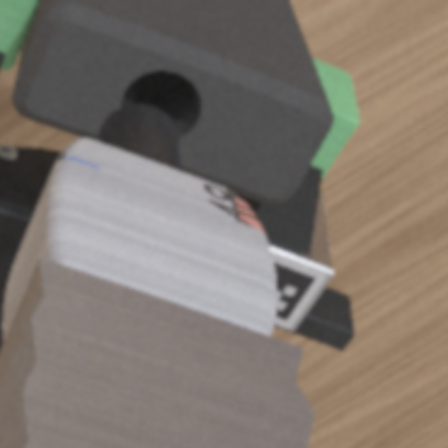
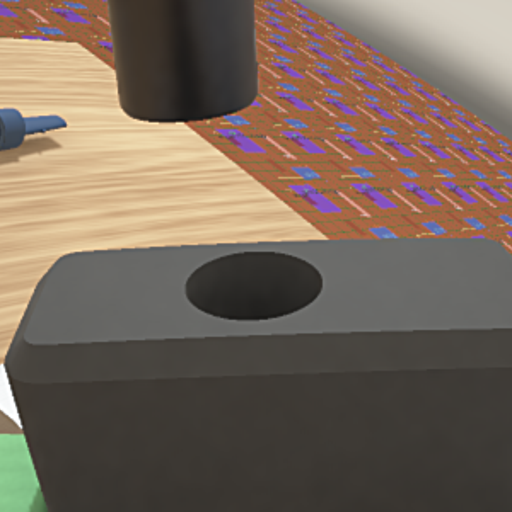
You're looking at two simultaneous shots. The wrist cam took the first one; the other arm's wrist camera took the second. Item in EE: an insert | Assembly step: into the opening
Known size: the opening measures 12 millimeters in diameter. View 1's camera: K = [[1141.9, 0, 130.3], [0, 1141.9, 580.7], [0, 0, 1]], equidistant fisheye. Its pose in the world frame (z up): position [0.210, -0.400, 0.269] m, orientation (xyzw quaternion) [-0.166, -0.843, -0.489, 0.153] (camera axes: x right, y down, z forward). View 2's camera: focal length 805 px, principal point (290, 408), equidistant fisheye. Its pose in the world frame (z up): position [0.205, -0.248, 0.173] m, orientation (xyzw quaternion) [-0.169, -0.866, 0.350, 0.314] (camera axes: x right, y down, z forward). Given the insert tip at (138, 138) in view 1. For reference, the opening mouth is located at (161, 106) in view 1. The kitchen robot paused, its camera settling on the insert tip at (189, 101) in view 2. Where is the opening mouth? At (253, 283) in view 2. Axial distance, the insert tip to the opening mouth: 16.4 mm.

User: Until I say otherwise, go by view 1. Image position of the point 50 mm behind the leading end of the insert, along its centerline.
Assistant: (138, 354)
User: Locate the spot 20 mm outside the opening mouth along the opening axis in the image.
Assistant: (165, 166)
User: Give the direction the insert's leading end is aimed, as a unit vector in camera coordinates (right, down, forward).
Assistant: [0.00, -0.74, 0.67]
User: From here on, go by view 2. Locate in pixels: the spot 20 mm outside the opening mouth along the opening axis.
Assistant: (242, 58)
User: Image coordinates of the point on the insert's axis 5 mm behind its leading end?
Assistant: (184, 41)
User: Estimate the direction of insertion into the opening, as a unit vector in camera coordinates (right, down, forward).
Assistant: [0.02, 0.78, 0.63]
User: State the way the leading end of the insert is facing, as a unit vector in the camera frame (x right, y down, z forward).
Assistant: [0.03, 0.77, 0.63]
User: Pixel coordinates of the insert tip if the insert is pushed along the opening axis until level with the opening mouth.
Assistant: (204, 279)
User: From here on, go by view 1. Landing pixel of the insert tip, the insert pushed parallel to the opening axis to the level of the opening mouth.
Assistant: (137, 91)
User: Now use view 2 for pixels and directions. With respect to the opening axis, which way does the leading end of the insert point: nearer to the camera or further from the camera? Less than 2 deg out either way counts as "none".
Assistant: none
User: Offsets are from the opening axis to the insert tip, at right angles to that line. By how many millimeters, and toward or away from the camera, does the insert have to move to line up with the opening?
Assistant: 1.3 mm toward the camera.
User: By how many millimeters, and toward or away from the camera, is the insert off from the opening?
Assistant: 1.3 mm away from the camera.
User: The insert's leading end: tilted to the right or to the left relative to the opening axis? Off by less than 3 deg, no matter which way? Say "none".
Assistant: none
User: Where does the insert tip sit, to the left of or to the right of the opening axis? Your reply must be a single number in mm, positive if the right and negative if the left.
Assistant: -4.2
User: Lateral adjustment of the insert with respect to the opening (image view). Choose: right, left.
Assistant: Right
